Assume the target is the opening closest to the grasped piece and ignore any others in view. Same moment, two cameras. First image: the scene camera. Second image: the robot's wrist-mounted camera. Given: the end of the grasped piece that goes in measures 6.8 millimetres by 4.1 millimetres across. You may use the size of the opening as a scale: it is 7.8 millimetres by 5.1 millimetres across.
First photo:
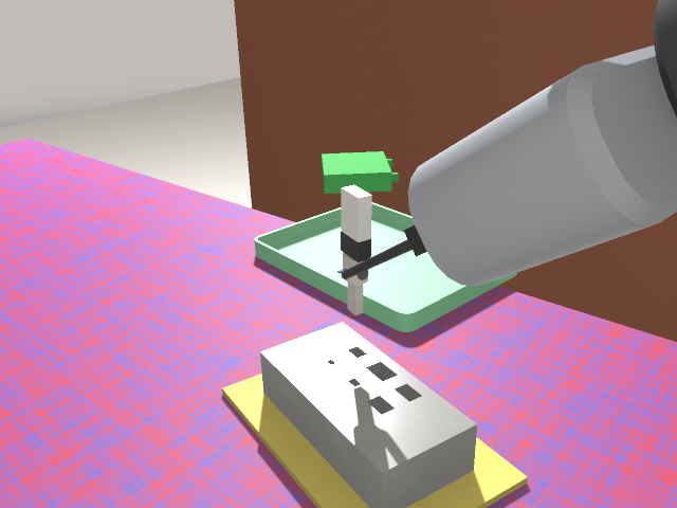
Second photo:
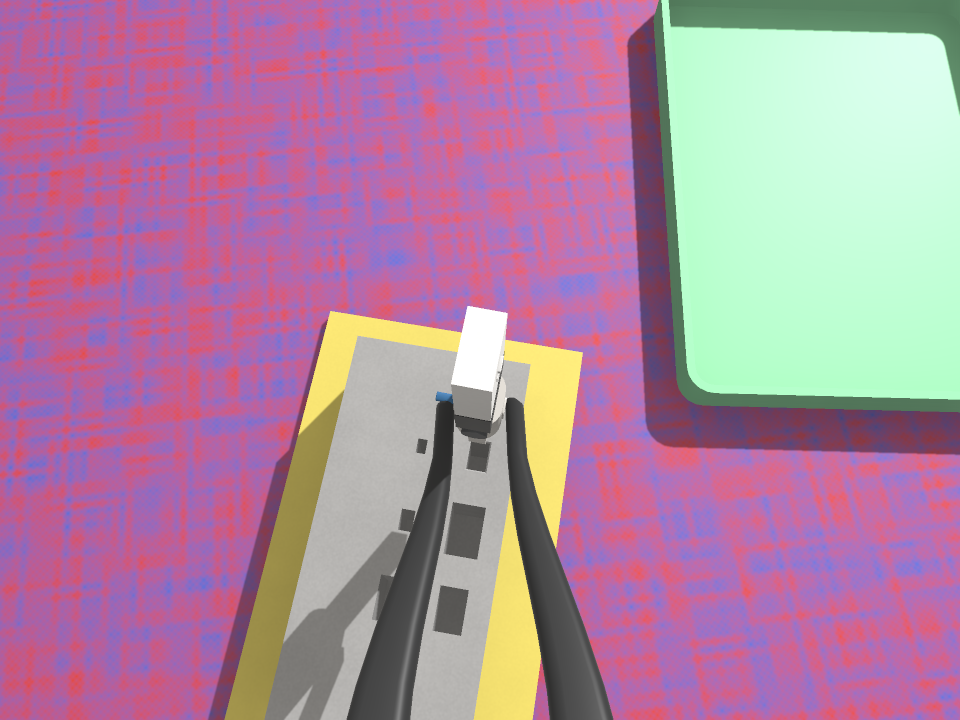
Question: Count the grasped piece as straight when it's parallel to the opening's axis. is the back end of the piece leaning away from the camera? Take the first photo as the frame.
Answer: no
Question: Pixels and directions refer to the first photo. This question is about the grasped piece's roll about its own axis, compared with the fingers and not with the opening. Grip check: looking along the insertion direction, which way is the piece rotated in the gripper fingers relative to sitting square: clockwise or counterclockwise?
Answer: Clockwise
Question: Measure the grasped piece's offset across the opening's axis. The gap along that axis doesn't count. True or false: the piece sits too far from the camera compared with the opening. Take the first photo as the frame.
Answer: True
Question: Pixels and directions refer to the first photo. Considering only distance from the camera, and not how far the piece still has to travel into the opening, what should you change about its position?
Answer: Move it closer to the camera
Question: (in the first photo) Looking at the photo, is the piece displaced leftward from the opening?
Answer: Yes
